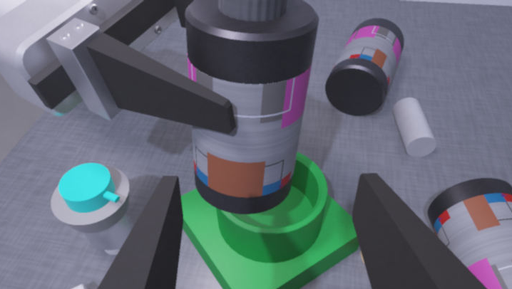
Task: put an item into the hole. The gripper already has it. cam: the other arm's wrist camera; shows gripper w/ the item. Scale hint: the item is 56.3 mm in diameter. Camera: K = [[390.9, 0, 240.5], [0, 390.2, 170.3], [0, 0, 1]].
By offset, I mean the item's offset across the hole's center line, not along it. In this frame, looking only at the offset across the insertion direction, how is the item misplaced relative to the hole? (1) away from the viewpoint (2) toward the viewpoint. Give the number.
2

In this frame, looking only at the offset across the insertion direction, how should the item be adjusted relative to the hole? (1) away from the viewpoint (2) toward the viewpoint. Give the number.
1

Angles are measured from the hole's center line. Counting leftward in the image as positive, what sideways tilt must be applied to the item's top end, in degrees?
4°

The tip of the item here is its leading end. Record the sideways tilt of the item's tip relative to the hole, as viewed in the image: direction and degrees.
Left, 4°

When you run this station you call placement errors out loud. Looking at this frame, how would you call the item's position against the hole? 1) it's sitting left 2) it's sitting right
1

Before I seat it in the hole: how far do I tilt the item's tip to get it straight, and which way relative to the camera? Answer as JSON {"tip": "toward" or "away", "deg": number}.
{"tip": "away", "deg": 6}

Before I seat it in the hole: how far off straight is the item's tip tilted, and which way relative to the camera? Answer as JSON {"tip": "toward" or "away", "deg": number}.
{"tip": "toward", "deg": 6}
